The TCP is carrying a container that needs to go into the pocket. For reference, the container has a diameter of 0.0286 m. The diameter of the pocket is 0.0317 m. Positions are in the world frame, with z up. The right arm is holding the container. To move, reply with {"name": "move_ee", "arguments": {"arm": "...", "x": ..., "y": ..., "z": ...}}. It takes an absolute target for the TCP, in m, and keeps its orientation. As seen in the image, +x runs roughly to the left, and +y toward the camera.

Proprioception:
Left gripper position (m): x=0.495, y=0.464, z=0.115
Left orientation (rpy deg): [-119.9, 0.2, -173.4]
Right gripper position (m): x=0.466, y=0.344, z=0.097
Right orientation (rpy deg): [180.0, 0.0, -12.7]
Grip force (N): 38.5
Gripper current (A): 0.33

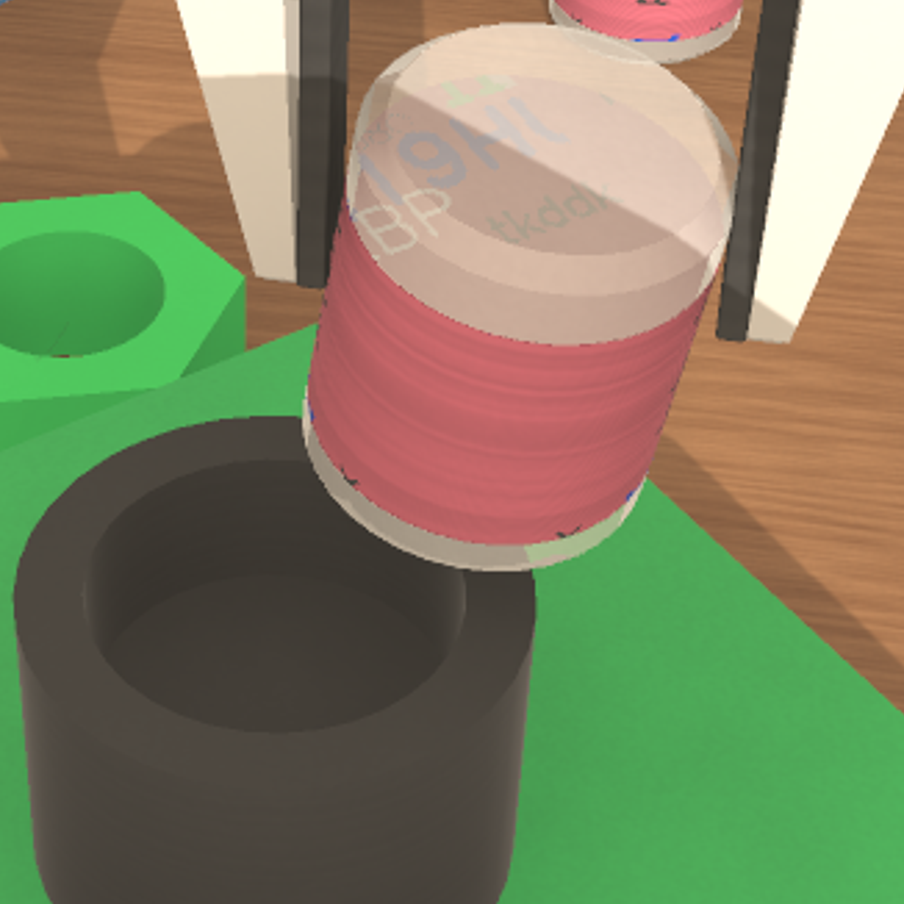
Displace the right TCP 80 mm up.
{"name": "move_ee", "arguments": {"arm": "right", "x": 0.466, "y": 0.344, "z": 0.177}}
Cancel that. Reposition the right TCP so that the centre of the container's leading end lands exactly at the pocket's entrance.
{"name": "move_ee", "arguments": {"arm": "right", "x": 0.483, "y": 0.353, "z": 0.090}}
